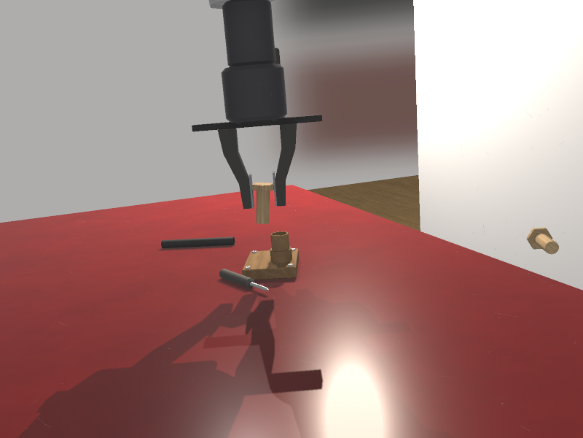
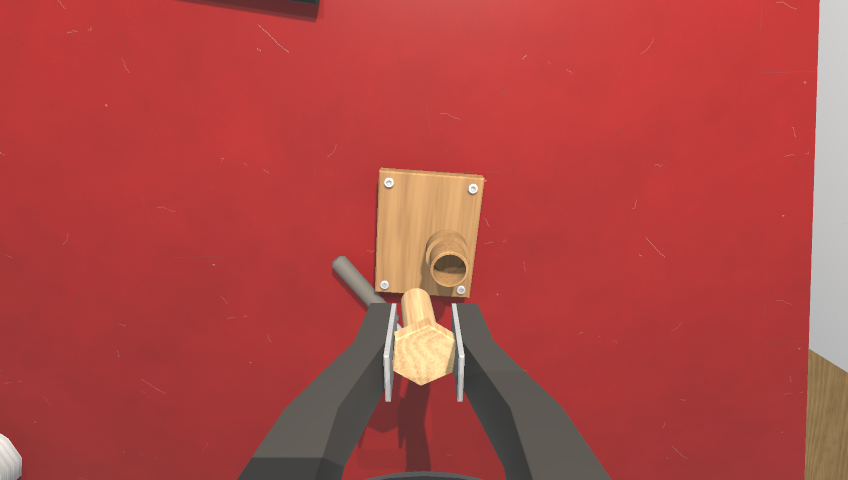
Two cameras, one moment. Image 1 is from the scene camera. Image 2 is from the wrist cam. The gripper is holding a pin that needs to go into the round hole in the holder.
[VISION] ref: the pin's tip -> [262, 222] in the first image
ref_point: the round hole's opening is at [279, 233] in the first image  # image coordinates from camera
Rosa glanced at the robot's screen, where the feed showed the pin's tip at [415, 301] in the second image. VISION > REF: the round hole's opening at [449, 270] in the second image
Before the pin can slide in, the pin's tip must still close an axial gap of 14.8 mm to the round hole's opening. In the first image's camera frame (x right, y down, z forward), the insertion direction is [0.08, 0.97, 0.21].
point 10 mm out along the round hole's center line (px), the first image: [278, 224]
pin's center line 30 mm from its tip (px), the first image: [263, 193]
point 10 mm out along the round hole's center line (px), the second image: [451, 279]
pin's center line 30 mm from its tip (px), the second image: [422, 340]
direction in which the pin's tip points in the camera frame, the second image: [-0.10, -0.33, 0.94]
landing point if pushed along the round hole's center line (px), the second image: [416, 286]
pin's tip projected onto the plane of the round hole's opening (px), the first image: [264, 236]
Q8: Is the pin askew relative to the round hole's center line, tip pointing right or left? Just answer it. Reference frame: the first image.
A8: left
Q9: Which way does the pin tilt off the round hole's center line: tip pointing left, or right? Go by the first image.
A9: left
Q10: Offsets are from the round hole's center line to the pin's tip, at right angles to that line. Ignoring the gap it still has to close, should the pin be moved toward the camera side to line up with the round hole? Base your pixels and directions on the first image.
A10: No
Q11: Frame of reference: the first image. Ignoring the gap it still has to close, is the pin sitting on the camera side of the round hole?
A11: Yes
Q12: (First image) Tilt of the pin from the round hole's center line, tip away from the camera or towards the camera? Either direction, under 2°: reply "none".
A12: none
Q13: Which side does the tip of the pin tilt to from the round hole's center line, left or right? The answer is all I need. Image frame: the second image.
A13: left
